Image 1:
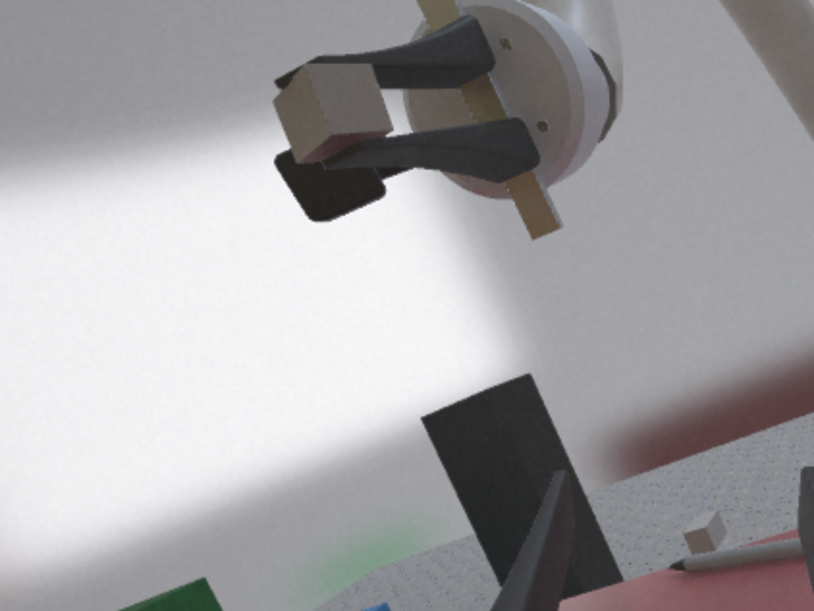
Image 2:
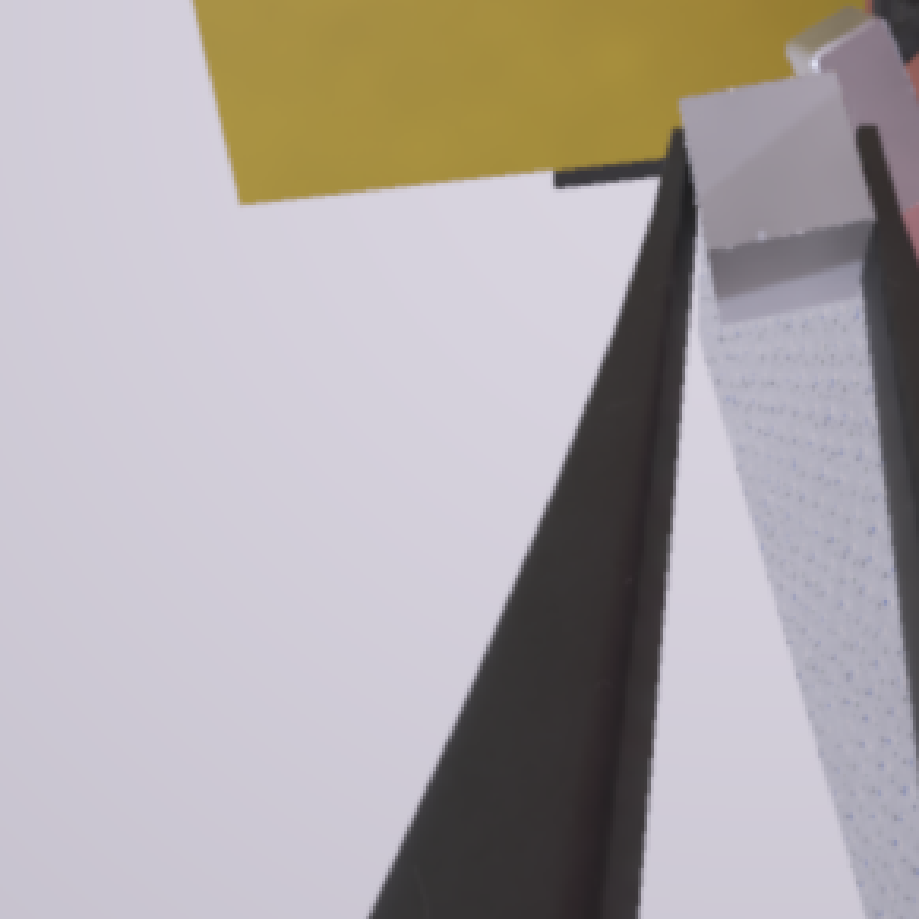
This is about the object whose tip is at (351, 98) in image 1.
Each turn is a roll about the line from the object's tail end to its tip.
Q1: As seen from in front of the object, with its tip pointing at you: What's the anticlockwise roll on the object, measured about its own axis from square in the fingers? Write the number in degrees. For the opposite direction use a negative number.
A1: -11
